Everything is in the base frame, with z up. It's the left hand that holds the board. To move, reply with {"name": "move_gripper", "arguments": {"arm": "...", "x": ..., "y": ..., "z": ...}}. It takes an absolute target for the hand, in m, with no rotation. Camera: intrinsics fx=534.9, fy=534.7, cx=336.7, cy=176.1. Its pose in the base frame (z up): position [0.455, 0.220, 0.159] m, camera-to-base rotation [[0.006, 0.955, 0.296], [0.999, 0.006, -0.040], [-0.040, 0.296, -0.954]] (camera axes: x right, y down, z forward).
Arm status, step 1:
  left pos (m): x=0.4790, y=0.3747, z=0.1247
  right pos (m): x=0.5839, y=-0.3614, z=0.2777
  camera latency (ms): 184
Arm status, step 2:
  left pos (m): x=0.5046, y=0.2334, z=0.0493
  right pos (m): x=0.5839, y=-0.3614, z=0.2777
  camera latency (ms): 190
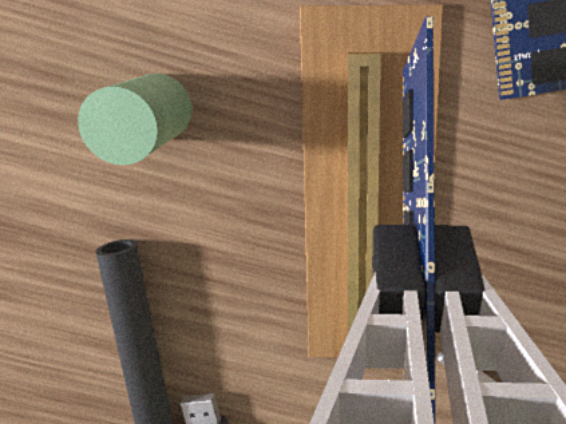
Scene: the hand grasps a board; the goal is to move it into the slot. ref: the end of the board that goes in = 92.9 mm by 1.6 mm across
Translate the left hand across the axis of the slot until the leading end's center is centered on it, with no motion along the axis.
{"name": "move_gripper", "arguments": {"arm": "left", "x": 0.5075, "y": 0.2219, "z": 0.0493}}
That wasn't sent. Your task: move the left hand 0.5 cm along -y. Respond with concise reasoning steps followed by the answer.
Now at x=0.5046, y=0.2334, z=0.0493
Move by x=0.0000, y=-0.0050, z=0.0000
x: 0.5046 + 0.0000 = 0.5046
y: 0.2334 - 0.0050 = 0.2284
z: 0.0493 + 0.0000 = 0.0493
=> {"name": "move_gripper", "arguments": {"arm": "left", "x": 0.5046, "y": 0.2284, "z": 0.0493}}
